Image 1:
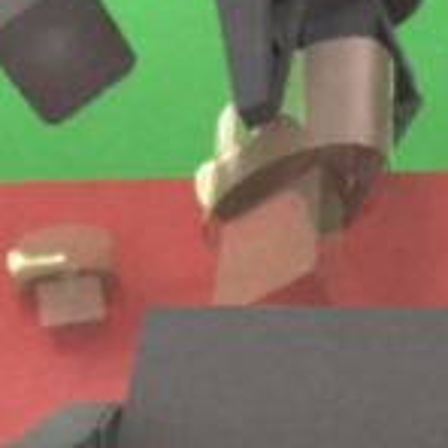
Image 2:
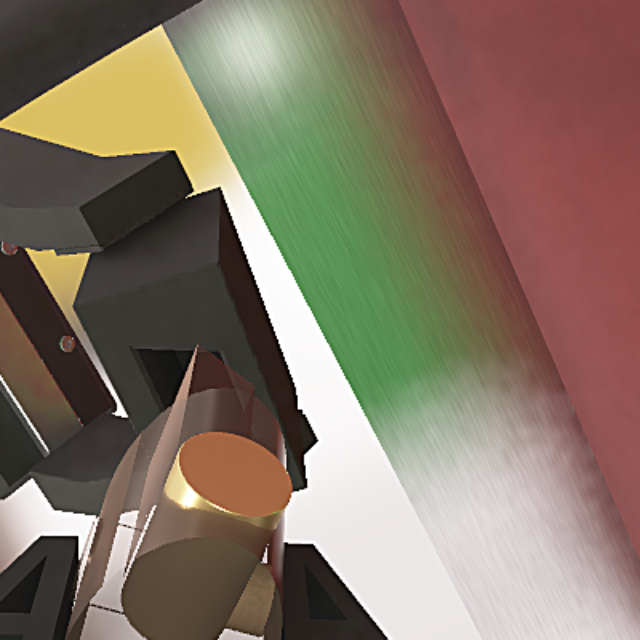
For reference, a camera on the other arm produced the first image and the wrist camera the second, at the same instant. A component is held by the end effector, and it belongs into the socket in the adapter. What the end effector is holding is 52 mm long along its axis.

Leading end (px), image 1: (281, 310)
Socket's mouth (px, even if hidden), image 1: (310, 355)
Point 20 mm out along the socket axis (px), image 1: (317, 266)
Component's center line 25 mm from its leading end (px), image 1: (291, 205)
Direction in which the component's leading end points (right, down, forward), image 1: [-0.11, 0.86, -0.49]
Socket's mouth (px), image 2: (202, 407)
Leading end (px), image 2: (205, 413)
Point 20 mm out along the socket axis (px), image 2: (198, 476)
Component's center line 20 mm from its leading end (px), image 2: (192, 494)
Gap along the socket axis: 12.3 mm
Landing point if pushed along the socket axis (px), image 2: (207, 374)
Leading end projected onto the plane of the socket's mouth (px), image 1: (275, 366)
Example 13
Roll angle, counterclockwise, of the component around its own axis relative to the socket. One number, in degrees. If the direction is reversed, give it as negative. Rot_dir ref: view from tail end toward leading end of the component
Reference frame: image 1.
-39
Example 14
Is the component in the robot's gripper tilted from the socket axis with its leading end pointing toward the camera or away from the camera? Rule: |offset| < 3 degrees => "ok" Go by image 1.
Away
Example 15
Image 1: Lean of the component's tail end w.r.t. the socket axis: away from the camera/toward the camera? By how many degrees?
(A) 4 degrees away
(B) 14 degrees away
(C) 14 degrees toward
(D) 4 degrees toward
D
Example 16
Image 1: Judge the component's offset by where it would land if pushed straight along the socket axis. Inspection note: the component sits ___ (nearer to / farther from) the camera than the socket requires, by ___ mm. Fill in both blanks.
Farther from, 3.9 mm
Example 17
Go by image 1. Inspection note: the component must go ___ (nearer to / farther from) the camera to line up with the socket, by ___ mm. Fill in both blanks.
Nearer to, 3.9 mm
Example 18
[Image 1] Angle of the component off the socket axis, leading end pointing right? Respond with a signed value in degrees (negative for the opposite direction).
0
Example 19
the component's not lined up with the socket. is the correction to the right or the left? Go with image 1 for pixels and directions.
to the right
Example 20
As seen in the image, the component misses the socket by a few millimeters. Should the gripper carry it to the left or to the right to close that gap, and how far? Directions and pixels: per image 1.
To the right, 5.7 mm
